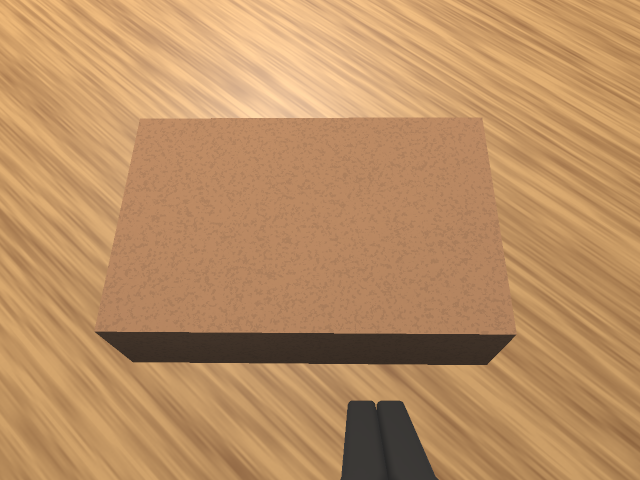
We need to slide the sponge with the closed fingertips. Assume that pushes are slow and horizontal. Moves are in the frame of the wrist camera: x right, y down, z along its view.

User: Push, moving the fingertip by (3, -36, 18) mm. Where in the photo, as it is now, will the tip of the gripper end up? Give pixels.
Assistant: (378, 281)

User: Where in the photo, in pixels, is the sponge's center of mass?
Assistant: (308, 238)

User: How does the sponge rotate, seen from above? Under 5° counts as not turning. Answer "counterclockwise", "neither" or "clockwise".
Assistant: counterclockwise

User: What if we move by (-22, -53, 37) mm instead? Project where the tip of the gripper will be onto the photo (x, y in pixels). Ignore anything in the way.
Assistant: (292, 220)

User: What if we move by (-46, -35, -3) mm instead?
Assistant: (179, 290)
